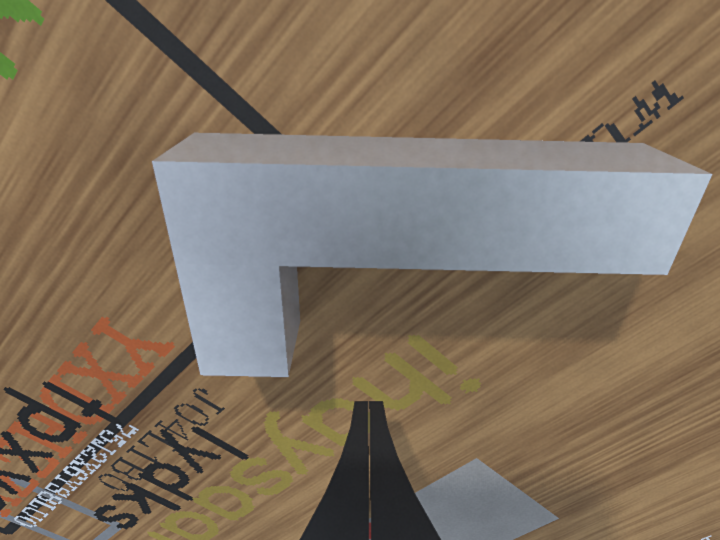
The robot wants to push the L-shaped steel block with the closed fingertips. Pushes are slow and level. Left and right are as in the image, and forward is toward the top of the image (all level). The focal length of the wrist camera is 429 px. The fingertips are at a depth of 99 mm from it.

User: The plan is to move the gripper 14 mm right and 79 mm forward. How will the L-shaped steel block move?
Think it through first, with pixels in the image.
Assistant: The push goes from (368, 409) to (473, 8).
In the image, it goes mostly up.
The center of mass is at (375, 225). Projected to the push's height, it's at (376, 234).
The push's line passes right of the center of mass.
Pushing up, right of the center of mass, turns it counterclockwise.
Answer: It slides, and turns counterclockwise by about 20° (seen from above).
